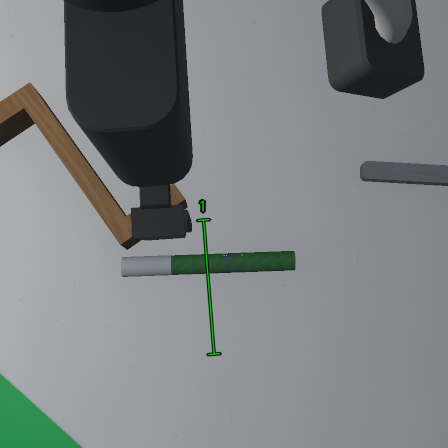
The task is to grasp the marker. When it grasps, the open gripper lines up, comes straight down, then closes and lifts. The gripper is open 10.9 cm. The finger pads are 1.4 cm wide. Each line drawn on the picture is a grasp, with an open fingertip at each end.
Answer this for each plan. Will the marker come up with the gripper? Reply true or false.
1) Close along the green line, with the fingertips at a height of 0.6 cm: true
